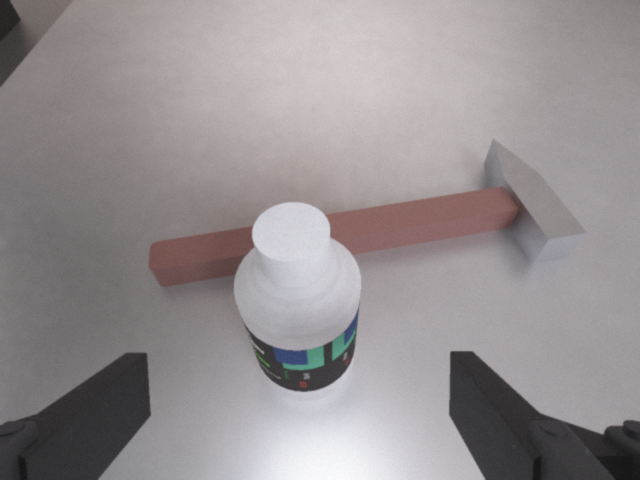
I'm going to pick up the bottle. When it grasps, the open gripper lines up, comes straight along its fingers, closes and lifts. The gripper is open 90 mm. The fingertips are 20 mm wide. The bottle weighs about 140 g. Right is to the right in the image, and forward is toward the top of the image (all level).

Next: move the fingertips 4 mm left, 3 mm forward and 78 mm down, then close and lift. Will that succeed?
No.

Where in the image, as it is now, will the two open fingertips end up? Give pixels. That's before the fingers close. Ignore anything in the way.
(202, 438) and (399, 438)
